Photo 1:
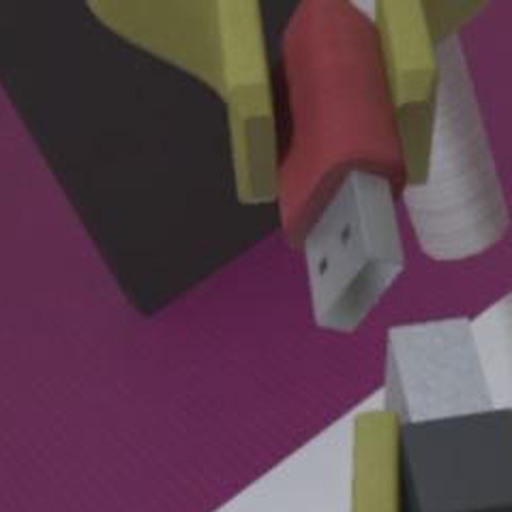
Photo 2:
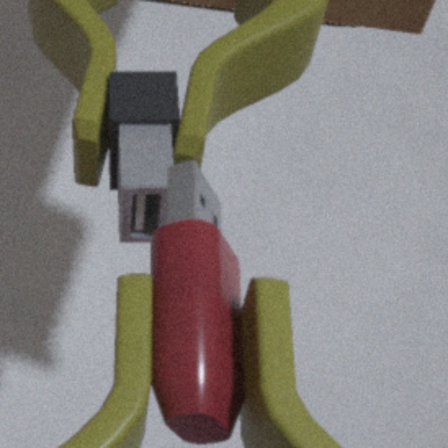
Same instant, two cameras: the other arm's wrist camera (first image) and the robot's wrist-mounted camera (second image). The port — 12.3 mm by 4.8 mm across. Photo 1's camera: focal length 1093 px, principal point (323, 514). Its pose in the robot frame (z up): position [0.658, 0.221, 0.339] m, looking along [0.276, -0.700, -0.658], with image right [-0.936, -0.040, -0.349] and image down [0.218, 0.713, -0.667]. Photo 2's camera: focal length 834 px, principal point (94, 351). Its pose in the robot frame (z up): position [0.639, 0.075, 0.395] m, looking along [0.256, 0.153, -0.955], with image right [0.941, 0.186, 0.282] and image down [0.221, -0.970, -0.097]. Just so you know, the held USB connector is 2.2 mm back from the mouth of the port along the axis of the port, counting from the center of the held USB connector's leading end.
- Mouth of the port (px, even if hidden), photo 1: (422, 363)
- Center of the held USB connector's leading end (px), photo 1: (359, 296)
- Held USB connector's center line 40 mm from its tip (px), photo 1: (316, 37)
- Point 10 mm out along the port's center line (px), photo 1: (404, 294)
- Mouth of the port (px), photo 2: (145, 216)
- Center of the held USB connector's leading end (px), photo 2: (194, 185)
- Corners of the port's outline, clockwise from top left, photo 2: (132, 194), (162, 193), (157, 237), (130, 237)
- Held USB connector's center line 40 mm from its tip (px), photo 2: (198, 422)
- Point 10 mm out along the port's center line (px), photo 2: (147, 266)
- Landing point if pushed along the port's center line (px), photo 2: (194, 174)
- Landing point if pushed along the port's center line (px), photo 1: (363, 313)
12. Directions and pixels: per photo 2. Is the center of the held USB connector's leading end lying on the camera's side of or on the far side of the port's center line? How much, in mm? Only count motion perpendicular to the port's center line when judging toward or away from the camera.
Camera's side, 10.2 mm
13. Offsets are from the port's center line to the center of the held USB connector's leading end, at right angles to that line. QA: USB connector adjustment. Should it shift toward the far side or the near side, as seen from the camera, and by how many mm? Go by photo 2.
Far side, 10.2 mm
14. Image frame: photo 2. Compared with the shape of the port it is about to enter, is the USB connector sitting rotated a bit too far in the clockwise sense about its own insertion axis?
No
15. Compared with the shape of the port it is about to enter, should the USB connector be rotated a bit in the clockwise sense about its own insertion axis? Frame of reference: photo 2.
Yes
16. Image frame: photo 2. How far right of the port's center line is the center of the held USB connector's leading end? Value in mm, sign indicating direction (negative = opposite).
8.3
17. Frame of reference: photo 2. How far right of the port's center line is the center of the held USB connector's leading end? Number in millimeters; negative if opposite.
8.3
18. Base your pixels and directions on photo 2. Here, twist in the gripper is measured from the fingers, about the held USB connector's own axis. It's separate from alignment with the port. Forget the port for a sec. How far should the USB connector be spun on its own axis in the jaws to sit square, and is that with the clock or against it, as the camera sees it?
27 degrees with the clock
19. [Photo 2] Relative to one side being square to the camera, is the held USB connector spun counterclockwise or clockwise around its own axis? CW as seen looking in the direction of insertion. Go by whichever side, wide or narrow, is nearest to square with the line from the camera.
Counterclockwise
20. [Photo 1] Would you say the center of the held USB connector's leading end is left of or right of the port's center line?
Left
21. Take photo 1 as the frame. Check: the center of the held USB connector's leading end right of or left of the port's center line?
Left
